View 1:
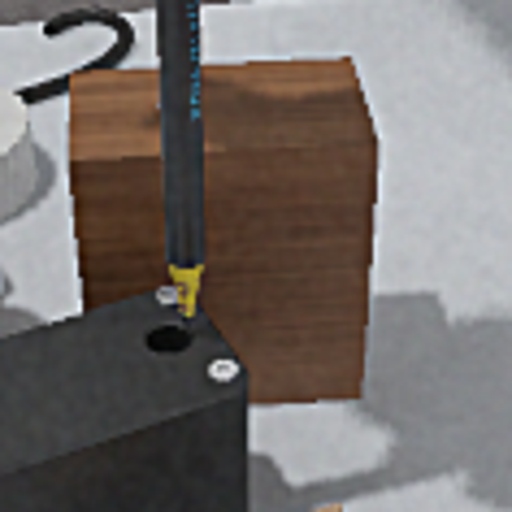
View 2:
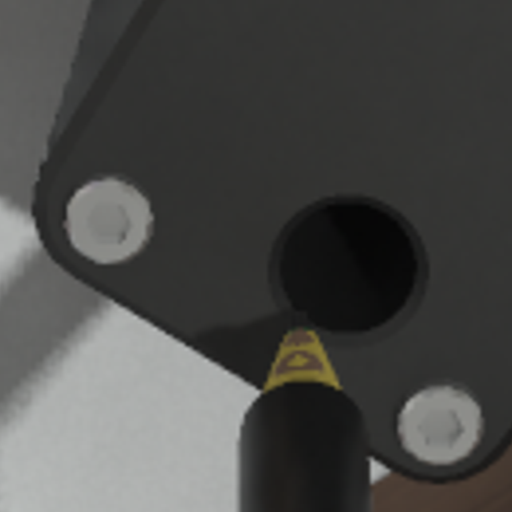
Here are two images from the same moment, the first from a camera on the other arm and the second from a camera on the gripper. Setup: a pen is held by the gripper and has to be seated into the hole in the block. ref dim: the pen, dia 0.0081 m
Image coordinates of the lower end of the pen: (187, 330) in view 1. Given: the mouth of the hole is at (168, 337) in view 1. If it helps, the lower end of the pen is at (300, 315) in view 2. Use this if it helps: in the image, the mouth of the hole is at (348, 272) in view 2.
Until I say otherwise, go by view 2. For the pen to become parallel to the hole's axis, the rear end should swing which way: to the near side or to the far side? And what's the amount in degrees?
Near side, 4 degrees
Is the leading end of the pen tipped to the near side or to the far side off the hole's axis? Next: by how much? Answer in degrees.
Near side, 4 degrees
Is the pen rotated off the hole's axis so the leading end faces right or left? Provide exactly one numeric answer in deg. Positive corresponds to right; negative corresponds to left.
-2
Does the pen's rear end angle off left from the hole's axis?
No
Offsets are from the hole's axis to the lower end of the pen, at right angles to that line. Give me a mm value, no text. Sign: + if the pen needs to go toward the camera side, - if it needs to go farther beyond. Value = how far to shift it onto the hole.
2.7
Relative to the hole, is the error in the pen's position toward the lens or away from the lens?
Away from the lens
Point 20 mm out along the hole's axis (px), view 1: (164, 261)
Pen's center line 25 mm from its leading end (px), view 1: (184, 229)
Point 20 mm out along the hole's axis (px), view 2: (345, 386)
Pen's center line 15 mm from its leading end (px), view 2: (302, 415)
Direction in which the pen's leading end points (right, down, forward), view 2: [0.02, -0.58, 0.81]
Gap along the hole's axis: 1.2 mm
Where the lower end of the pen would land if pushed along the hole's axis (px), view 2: (300, 309)
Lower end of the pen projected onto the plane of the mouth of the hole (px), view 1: (188, 335)
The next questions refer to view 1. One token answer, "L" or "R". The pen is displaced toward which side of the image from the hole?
R
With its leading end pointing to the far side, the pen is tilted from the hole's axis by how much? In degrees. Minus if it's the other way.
-4
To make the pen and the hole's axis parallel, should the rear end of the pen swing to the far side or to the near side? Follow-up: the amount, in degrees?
Near side, 4 degrees
